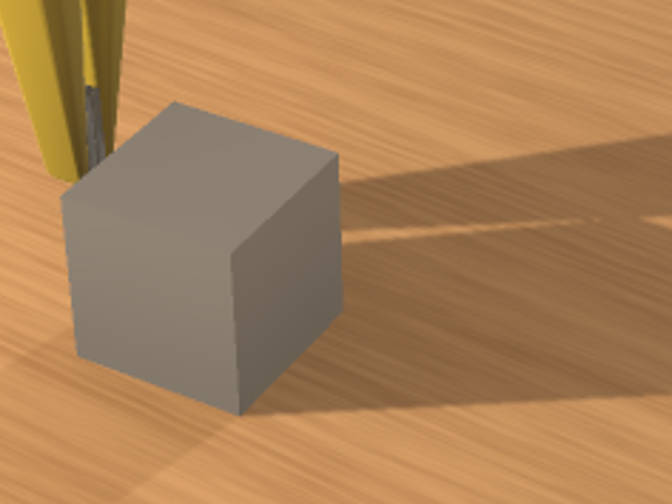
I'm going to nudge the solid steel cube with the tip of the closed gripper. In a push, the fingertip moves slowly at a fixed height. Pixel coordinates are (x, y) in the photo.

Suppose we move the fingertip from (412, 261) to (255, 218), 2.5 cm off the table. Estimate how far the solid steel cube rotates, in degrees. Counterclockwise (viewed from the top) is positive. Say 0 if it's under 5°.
0
